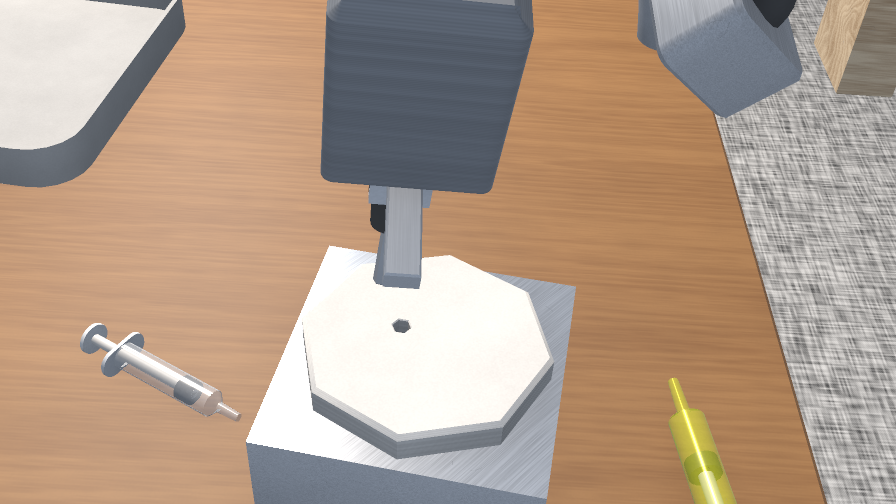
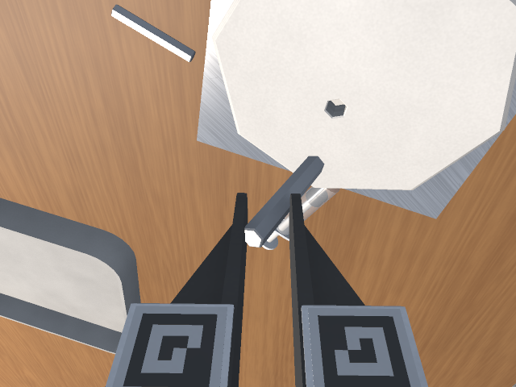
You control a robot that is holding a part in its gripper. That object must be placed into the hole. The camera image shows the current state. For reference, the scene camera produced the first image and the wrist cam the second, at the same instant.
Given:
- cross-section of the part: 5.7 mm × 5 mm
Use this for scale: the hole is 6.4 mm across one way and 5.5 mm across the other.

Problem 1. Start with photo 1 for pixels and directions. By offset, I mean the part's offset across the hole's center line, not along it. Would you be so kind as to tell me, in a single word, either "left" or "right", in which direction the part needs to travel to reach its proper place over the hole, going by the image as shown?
right
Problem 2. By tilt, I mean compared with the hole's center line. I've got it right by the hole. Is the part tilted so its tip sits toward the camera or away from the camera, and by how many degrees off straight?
Tip toward the camera, 14°
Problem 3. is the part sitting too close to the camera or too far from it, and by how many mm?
too far from the camera, 2.6 mm
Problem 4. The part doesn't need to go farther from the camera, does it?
No, it doesn't.
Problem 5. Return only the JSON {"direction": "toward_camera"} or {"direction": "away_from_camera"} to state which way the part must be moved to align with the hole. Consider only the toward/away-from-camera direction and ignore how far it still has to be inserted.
{"direction": "toward_camera"}
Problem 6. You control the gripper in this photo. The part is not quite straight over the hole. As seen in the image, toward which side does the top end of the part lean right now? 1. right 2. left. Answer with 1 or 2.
1
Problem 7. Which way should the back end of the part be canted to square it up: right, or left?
It should be canted left.
